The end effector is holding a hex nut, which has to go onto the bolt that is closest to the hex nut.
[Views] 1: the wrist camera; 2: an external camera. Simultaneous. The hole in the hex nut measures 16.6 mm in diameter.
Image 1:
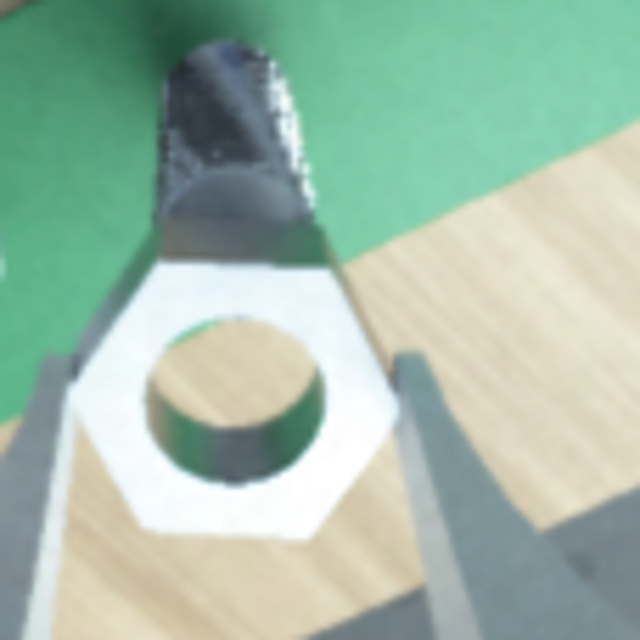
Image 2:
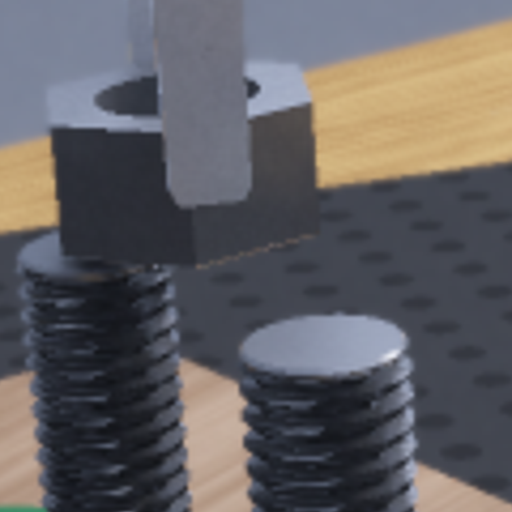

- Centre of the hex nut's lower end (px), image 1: (232, 346)
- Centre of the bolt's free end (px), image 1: (234, 245)
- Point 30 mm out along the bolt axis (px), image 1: (242, 366)
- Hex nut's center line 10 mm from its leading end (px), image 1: (234, 387)
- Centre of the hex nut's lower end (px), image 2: (187, 224)
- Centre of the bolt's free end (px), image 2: (93, 247)
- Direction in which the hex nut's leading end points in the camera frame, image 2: [0.08, 0.93, 0.35]
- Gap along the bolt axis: 1.4 mm
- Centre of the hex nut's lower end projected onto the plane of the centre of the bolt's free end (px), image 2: (188, 237)
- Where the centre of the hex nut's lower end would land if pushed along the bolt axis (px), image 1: (232, 341)
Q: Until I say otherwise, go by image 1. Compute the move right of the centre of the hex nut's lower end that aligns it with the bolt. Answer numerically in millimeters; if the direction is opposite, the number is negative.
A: 0.7
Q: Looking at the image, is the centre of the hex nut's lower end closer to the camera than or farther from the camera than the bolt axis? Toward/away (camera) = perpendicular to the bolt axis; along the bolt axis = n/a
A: Farther
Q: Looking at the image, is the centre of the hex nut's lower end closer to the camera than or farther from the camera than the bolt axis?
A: Farther
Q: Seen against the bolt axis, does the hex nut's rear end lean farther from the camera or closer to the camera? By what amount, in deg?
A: 0°
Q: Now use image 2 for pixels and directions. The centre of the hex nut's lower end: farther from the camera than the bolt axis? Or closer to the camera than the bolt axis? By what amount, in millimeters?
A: 0.6 mm farther
